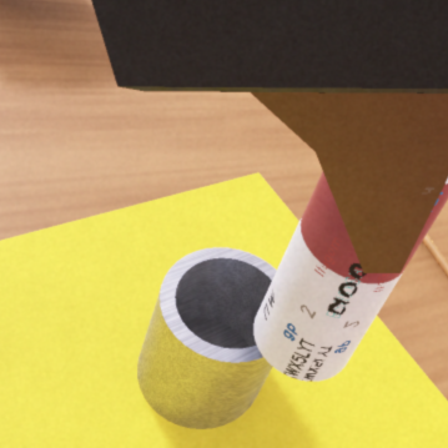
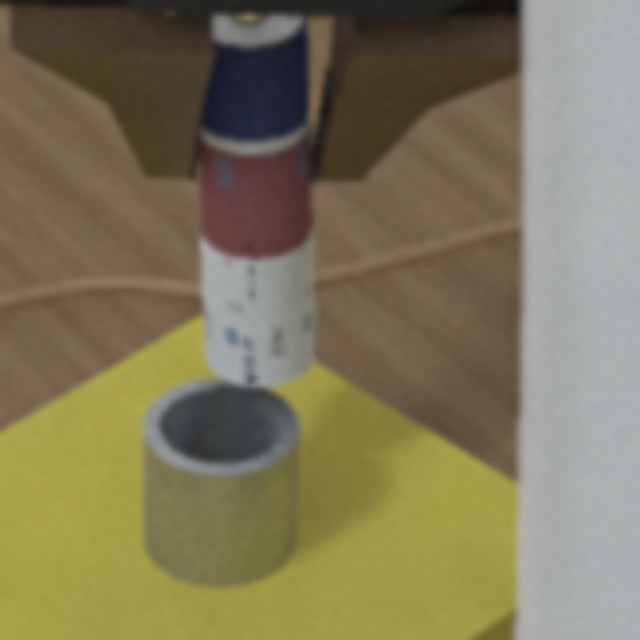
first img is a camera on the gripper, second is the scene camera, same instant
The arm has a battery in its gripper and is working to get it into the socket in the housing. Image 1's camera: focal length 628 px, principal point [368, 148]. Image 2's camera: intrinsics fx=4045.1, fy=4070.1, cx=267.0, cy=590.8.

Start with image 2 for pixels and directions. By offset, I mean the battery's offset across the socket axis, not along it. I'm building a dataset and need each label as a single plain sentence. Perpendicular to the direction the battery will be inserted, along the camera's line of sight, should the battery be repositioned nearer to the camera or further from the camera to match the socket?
It should be repositioned nearer to the camera.
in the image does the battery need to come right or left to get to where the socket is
left
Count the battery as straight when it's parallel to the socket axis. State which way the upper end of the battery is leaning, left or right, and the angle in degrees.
Left, 3 degrees
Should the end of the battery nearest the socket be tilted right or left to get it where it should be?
left
